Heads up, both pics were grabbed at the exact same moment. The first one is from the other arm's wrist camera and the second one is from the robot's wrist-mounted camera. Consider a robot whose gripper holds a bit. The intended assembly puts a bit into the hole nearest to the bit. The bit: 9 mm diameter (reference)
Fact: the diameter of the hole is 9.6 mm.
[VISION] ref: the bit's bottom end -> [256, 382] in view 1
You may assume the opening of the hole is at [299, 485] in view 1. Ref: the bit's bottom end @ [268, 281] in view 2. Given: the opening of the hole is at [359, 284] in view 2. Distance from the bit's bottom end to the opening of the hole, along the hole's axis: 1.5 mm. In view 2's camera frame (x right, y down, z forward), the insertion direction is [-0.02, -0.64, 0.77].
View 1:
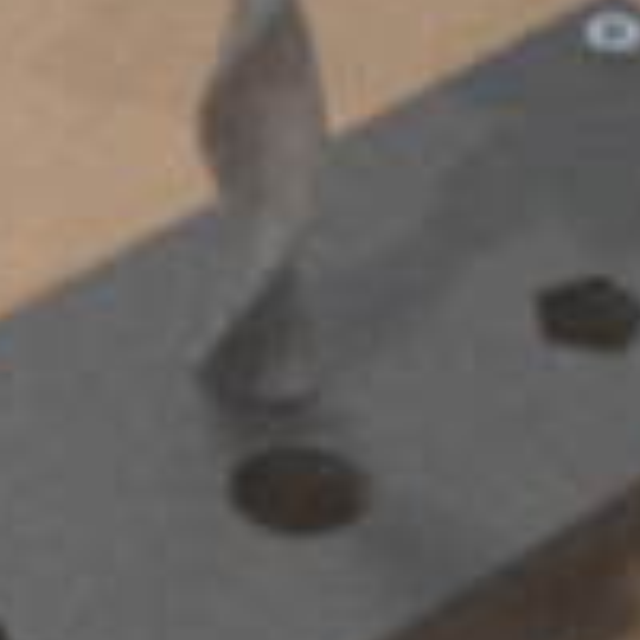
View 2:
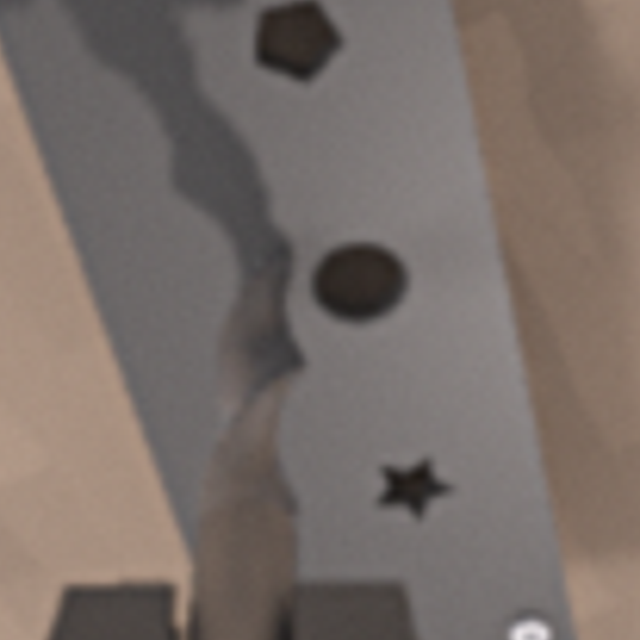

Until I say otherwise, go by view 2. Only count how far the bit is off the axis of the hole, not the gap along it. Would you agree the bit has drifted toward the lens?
Yes

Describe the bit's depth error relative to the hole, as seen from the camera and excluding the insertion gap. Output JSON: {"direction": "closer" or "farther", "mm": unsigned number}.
{"direction": "closer", "mm": 1.7}

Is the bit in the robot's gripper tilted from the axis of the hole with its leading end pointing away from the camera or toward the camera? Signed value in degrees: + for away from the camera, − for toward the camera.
1

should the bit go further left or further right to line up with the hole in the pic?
further right

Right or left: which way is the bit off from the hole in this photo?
It's off to the left.
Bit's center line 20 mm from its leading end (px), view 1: [259, 158]
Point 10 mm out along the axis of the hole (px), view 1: [303, 381]
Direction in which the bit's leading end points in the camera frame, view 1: [-0.01, 0.72, 0.70]
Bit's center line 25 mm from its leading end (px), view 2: [256, 426]
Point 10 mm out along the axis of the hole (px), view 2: [363, 339]
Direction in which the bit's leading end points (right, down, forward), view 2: [0.03, -0.63, 0.78]
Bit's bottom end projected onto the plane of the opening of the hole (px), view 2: [268, 273]
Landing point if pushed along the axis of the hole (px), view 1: [256, 397]
